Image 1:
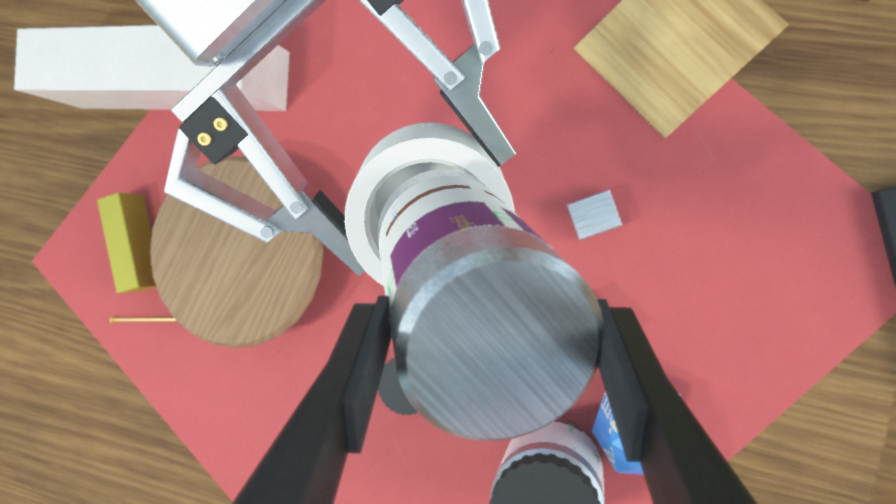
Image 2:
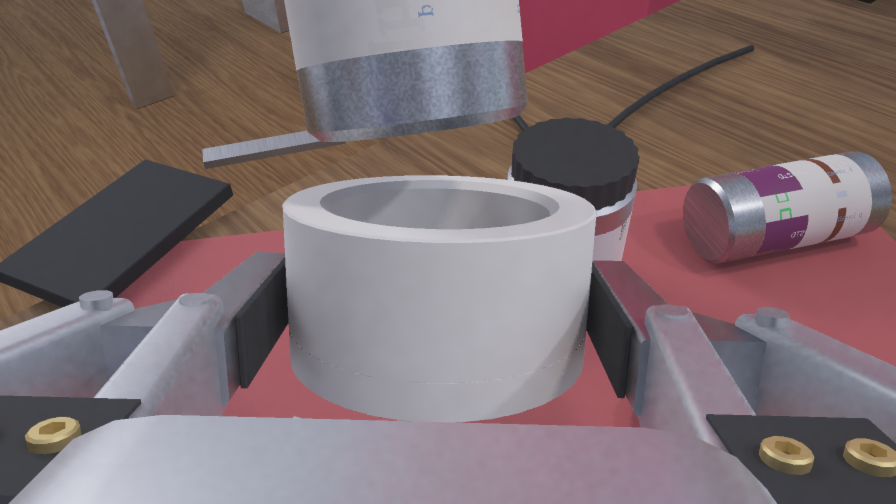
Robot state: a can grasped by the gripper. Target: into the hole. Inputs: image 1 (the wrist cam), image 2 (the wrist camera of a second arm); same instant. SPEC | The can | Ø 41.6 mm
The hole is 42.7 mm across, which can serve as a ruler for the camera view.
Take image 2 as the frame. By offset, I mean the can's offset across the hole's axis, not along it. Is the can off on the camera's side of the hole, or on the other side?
the other side

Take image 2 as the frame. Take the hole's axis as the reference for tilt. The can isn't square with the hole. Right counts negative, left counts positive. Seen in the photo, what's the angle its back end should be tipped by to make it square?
-8.3°

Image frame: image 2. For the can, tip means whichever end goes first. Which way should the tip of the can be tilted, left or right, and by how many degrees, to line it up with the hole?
Left, 8.3 degrees

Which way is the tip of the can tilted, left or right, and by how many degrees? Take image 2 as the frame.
Right, 8.3 degrees

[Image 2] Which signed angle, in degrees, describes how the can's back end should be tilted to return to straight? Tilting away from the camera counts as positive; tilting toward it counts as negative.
-2.3°

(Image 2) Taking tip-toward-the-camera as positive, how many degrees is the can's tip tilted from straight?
2.3 degrees

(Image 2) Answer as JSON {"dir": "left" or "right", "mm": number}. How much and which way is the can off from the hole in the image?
{"dir": "left", "mm": 4}
